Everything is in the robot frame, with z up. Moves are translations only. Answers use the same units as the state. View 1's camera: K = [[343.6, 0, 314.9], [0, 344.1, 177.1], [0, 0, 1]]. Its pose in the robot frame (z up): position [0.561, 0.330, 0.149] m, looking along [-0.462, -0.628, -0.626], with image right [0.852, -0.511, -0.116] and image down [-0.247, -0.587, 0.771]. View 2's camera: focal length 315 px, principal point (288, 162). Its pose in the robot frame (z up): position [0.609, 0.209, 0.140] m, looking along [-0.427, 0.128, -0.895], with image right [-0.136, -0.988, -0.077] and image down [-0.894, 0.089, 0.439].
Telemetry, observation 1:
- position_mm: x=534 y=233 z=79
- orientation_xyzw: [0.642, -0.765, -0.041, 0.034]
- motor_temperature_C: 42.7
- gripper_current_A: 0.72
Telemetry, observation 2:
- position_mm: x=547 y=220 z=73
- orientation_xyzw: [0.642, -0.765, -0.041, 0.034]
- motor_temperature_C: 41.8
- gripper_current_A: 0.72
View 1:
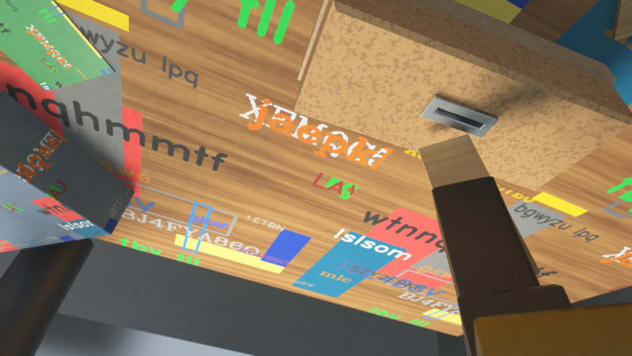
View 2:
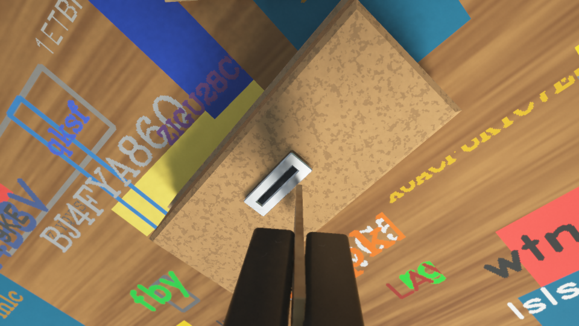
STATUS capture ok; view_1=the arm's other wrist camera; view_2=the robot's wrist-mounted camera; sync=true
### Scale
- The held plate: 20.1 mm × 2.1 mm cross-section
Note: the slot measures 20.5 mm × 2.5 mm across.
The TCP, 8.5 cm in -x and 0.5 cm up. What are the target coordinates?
x=462 y=220 z=78
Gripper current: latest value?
0.72 A
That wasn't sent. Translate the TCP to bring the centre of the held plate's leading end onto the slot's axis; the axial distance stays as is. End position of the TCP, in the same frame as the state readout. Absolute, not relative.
x=556 y=227 z=73
